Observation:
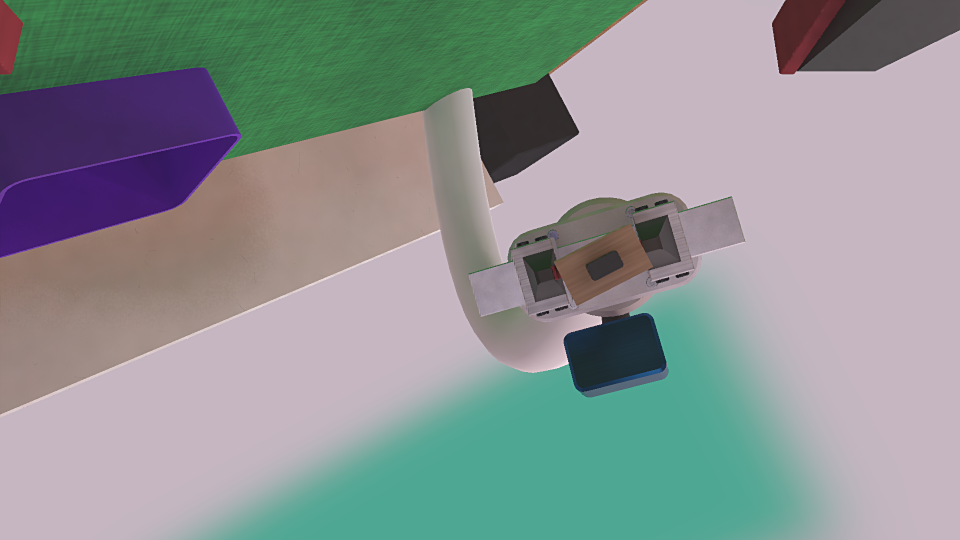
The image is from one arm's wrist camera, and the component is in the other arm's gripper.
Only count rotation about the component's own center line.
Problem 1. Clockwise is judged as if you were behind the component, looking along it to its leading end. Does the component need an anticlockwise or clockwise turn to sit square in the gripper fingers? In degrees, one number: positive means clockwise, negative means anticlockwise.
-11.3

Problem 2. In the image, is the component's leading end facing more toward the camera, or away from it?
toward

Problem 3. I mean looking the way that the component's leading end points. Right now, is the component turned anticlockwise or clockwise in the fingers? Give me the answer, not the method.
clockwise
